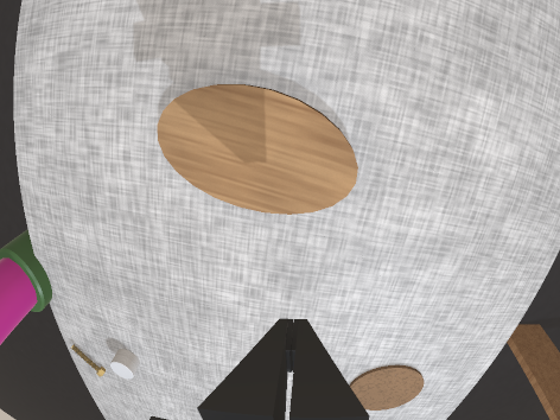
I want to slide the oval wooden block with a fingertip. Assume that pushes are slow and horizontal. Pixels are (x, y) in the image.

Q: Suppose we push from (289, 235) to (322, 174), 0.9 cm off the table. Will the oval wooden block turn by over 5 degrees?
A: Yes.
